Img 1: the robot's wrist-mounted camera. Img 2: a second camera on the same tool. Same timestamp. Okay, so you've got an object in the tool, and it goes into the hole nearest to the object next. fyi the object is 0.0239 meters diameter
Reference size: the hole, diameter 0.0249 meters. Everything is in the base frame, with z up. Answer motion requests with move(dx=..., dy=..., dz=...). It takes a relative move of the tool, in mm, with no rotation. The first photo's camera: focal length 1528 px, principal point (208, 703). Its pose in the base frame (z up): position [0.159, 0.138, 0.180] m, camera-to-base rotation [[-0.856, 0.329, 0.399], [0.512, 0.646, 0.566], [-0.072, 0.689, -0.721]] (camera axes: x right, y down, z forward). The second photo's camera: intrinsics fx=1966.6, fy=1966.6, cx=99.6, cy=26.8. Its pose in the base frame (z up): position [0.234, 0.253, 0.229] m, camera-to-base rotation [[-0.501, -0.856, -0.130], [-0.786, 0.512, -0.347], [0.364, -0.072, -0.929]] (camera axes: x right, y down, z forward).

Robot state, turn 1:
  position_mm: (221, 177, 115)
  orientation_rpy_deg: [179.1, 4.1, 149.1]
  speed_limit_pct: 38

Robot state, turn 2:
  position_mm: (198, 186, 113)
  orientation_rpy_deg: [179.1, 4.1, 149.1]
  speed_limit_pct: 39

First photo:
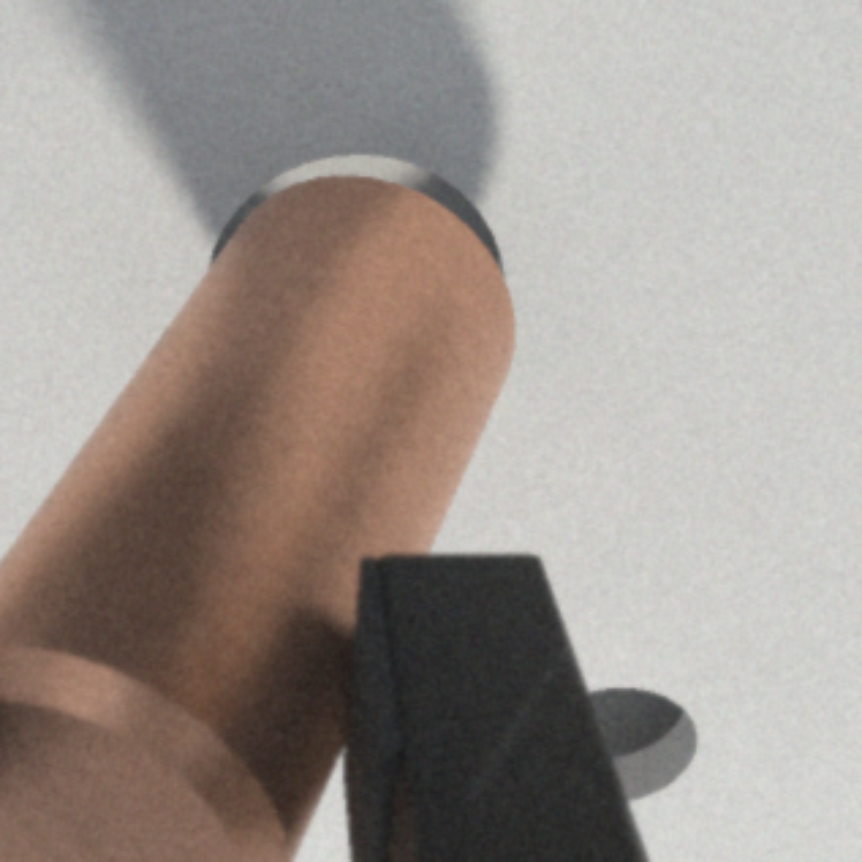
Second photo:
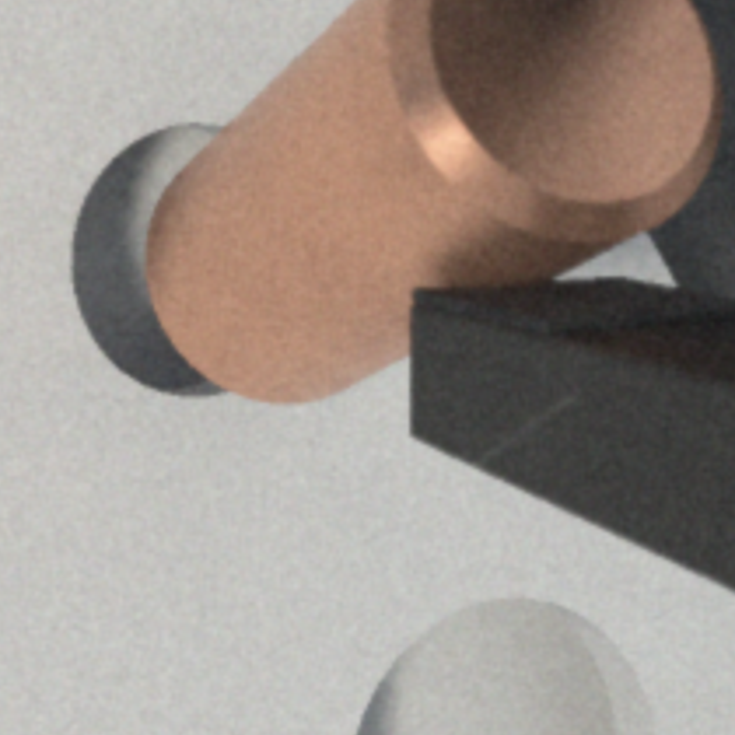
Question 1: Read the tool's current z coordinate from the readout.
113 mm
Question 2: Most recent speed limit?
39%
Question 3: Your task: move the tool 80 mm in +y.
move(dx=0, dy=80, dz=0)
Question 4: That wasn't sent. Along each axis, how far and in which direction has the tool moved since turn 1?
(-23, 9, -2)
